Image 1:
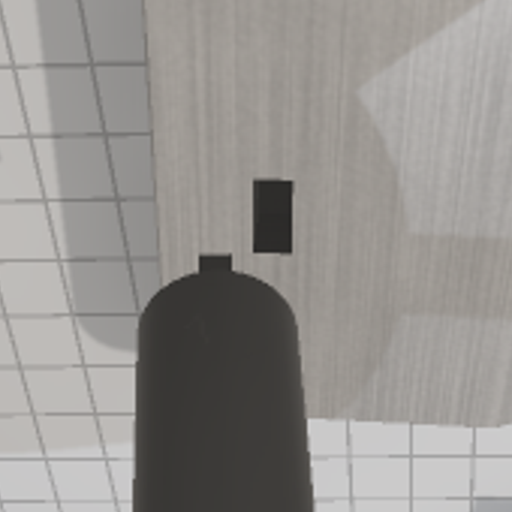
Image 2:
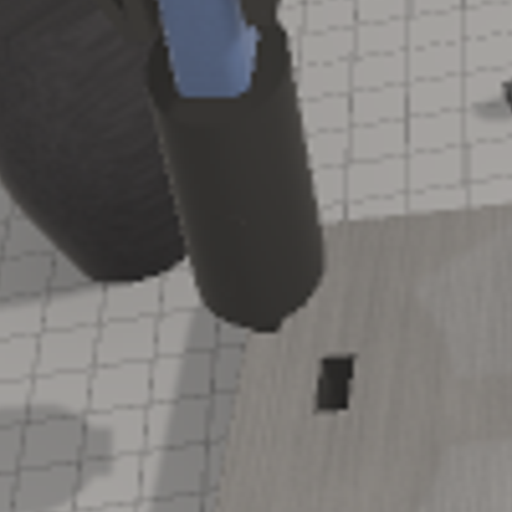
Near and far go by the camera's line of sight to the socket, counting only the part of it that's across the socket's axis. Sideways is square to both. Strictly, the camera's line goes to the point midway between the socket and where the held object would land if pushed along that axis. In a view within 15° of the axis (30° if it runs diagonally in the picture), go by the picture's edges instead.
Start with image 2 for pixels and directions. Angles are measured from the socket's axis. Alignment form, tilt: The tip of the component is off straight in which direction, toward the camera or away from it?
The tip is off straight by 9.9° away from the camera.

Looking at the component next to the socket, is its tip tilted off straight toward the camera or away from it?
Its tip is tilted off away from the camera.

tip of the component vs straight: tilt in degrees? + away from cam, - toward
+9.9°

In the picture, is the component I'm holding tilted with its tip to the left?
Yes

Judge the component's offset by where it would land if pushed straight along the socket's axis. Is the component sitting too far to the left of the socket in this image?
Yes

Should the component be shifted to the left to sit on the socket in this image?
No
